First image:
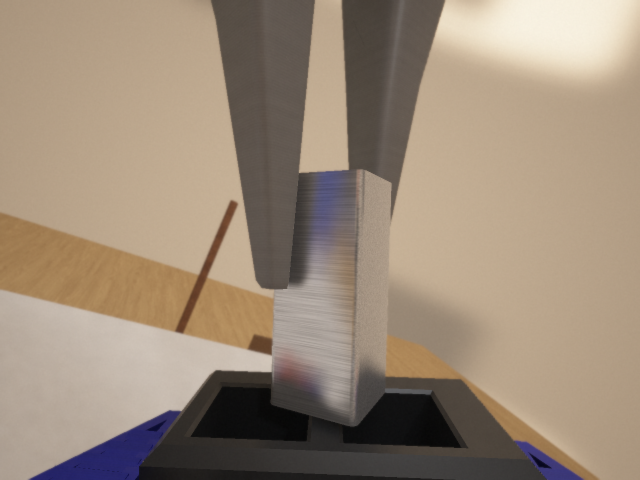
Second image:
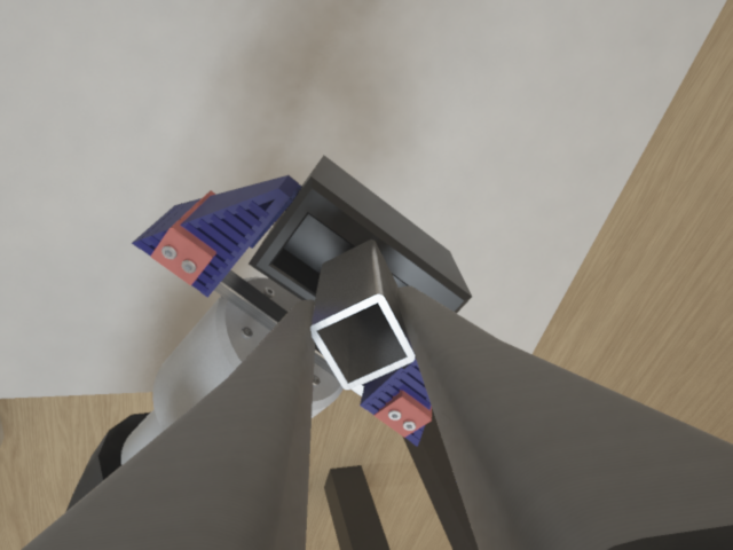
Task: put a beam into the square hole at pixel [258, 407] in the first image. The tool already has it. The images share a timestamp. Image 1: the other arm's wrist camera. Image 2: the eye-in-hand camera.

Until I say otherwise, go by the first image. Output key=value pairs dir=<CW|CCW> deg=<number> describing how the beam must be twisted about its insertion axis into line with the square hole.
dir=CCW deg=26
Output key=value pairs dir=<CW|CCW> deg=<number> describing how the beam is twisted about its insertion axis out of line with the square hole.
dir=CW deg=26
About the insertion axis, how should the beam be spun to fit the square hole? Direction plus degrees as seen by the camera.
CCW 26°
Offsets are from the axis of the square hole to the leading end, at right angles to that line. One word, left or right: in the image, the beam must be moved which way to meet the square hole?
left
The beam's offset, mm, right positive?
15.6 mm
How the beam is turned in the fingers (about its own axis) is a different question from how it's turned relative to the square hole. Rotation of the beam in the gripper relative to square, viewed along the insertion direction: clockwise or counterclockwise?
Counterclockwise
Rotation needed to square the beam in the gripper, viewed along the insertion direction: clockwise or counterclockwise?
Clockwise
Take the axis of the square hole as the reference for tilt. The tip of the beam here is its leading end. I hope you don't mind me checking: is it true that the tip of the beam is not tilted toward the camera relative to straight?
No
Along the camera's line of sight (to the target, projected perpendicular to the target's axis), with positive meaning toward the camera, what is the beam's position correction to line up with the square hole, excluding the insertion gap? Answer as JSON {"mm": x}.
{"mm": 3.2}
